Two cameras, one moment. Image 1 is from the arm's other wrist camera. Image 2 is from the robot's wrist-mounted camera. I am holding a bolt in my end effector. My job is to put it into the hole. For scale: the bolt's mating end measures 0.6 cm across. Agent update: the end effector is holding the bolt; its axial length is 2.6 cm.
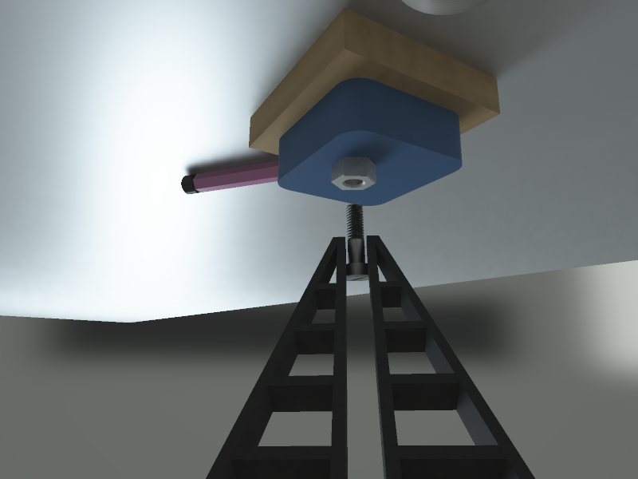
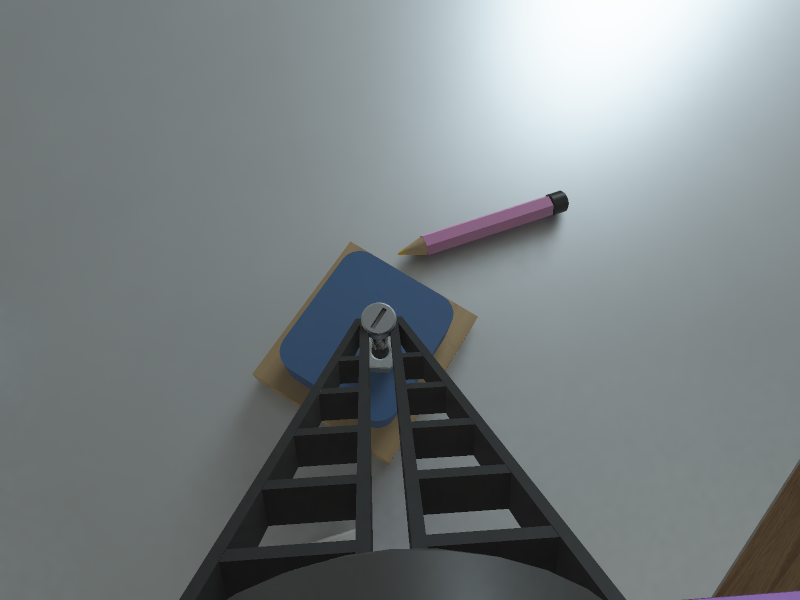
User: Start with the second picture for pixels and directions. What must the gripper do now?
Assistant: It's lined up and straight, so slide it straight in.
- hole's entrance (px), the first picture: (353, 183)
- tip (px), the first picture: (354, 206)
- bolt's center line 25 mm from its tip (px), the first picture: (357, 276)
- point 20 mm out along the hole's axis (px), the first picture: (354, 237)
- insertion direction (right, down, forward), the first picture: [0.01, -0.97, 0.25]
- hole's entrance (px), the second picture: (380, 349)
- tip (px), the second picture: (380, 342)
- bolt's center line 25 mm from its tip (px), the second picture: (378, 319)
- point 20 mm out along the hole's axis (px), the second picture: (381, 334)
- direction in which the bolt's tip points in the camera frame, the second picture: [-0.02, 0.37, 0.93]
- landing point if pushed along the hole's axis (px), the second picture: (379, 349)
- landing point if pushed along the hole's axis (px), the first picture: (354, 183)
